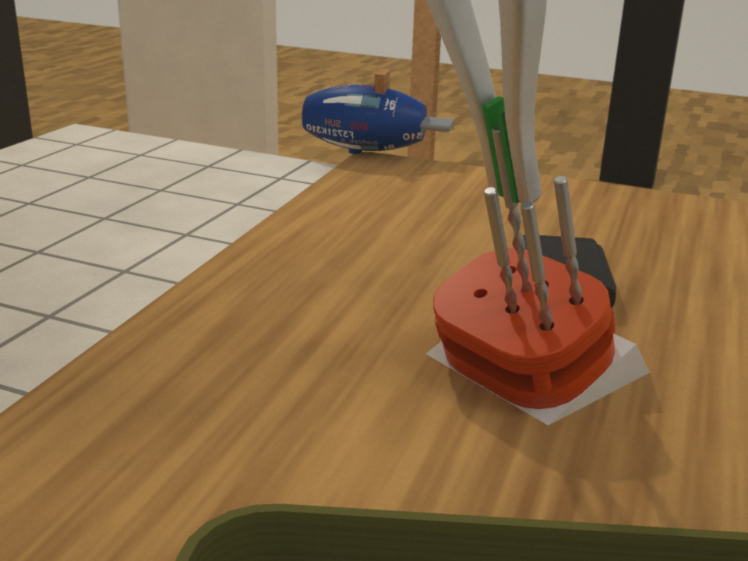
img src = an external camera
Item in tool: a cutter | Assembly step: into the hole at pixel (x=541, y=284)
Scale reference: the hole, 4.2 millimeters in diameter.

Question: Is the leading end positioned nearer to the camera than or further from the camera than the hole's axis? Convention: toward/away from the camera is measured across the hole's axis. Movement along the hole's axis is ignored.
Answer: nearer
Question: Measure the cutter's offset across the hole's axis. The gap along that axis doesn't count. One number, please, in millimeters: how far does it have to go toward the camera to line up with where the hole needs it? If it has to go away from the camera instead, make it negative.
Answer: -1.6 mm
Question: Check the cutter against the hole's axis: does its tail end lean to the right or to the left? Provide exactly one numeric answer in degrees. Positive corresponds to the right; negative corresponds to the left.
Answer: 0
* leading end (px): [526, 290]
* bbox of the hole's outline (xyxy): [534, 280, 548, 289]
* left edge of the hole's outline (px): [534, 285]
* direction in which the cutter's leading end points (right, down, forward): [0.23, 0.77, 0.60]
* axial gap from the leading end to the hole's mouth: 0.2 mm
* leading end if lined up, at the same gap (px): [541, 284]
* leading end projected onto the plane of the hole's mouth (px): [526, 290]
